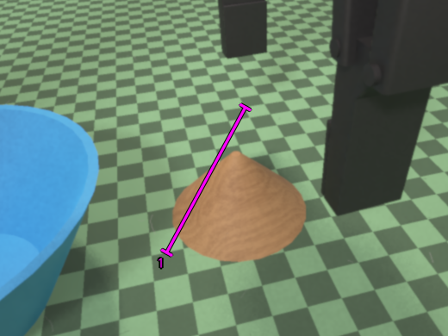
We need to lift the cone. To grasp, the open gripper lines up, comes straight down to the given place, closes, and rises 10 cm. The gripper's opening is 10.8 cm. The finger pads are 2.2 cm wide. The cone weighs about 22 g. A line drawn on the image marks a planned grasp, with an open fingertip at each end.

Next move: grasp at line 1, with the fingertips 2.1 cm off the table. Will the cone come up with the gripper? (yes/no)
no
